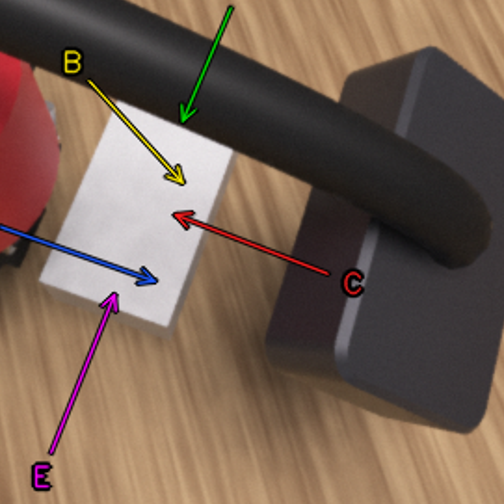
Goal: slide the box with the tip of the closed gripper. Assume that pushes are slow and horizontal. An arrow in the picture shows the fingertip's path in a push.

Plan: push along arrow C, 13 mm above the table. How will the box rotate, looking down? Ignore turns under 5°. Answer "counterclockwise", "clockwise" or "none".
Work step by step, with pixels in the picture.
The push goes from [328, 273] to [175, 214].
In the picture, it goes mostly left.
The center of mass is at [149, 207].
The push's line passes through the center of mass.
Pushing left, through the center of mass, slides it with almost no turn.
Answer: none
